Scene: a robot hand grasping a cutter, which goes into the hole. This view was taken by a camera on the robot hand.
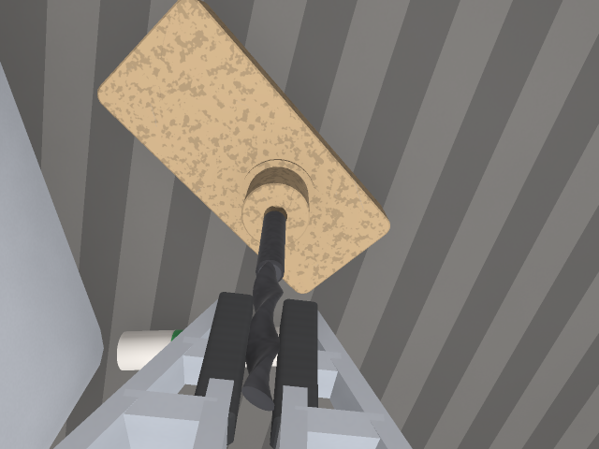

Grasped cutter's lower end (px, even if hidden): (274, 220)
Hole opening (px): (275, 216)
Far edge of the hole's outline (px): (274, 227)
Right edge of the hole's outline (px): (287, 217)
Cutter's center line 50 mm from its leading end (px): (262, 352)
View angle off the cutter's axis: 24°
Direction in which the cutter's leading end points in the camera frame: [-0.01, -0.42, 0.91]
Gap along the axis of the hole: 1.1 mm
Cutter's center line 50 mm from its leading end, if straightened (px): (259, 345)
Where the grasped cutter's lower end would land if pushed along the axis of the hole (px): (274, 218)

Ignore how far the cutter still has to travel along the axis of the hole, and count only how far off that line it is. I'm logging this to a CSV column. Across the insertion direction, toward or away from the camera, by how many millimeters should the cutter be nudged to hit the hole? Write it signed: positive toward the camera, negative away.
0.7

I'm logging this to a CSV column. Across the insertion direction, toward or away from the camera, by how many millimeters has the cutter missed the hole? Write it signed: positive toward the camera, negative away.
-0.7

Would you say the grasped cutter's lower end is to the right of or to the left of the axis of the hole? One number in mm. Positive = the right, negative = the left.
-0.1

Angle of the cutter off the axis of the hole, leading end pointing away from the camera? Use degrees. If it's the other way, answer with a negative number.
-2

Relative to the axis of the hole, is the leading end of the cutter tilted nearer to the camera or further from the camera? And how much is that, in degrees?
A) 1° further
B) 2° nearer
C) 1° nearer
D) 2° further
B
